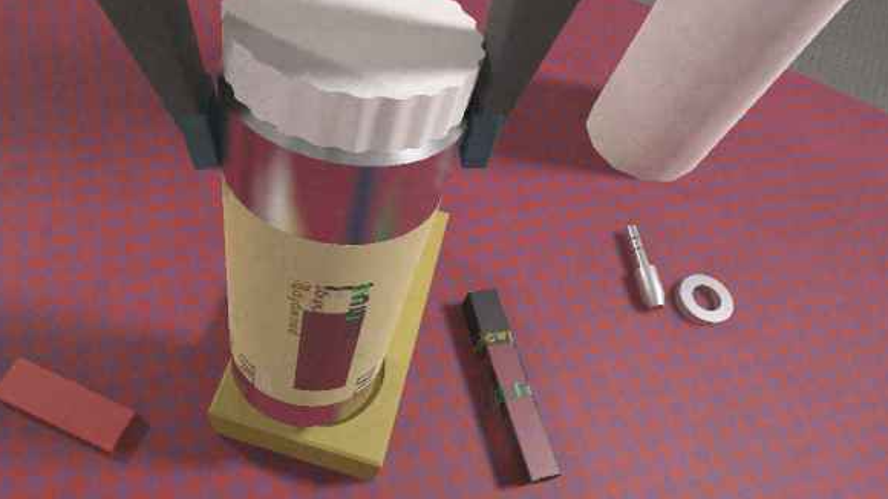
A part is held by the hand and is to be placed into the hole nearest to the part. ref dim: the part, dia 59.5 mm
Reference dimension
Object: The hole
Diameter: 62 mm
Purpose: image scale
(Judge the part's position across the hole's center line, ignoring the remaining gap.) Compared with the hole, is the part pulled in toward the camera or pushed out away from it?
Pulled in
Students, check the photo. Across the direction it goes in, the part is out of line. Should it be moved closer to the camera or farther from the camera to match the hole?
Farther
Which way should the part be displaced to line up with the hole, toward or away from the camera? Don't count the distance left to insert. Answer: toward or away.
away
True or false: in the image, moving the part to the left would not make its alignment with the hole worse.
False
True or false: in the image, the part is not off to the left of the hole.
False
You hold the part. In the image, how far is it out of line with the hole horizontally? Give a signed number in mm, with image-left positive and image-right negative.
+4.7 mm
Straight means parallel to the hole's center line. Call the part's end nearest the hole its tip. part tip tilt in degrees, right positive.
-2
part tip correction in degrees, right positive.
2
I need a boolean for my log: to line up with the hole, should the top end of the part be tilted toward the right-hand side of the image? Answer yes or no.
no
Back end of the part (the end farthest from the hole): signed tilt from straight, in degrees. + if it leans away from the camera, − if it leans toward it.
10°
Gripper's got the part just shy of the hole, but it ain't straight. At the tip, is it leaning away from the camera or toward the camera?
Toward
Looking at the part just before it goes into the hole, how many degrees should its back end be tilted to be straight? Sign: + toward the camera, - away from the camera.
+10°
